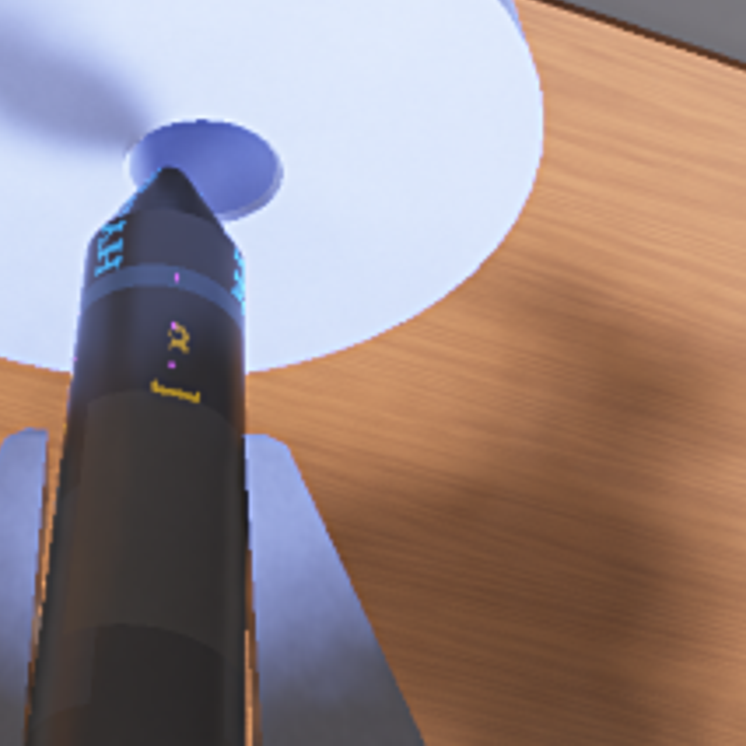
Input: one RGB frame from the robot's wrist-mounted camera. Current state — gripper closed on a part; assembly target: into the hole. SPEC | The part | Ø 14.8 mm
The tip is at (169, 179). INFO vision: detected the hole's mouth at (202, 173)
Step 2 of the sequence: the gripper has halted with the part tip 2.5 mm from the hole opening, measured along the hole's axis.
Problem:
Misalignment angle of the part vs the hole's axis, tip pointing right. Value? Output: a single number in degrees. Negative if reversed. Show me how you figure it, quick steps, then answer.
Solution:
Tip at (169, 179)
30 mm back along its center line: (149, 533)
If it were straight, that would be at (172, 549)
The difference has a component of 22.5 px left
At about 13.07 px/mm, that's 22.5 / 13.07 = 1.7 mm
Its rear end leans asin(1.7 / 30) = 3° that way, so its tip points right
Final answer: 3

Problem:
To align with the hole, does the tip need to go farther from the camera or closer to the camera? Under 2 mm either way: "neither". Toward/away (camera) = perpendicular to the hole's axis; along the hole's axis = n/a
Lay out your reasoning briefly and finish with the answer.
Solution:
Tip at (169, 179), hole at (202, 173)
Gap along the axis ≈ 2.5 mm
Pushed straight in, it lands at (169, 156)
Its miss has a component of 17.5 px closer to the camera
Scale that way ≈ 6.49 px/mm
Offset = 17.5 / 6.49 = 2.7 mm
Final answer: Farther

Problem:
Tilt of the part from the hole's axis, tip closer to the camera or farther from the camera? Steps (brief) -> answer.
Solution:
If it were straight, the part would be seen about 55° from end-on
It's seen about 52° from end-on
Its rear end leans 55 - 52 = 3° closer to the camera, so its tip points farther from the camera
Final answer: Farther
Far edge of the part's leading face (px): (170, 192)
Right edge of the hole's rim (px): (277, 173)
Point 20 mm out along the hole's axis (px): (209, 390)
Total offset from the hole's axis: 4.3 mm
